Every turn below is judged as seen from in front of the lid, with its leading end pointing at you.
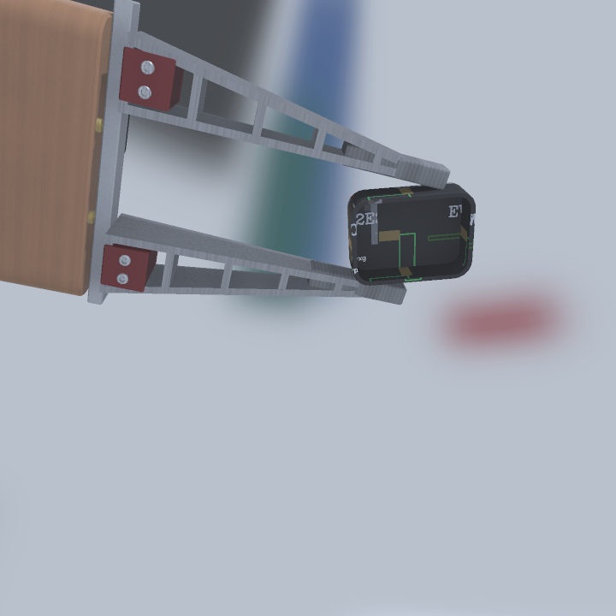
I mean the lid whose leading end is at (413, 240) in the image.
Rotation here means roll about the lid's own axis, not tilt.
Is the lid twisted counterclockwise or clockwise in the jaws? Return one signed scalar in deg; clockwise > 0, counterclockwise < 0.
-19
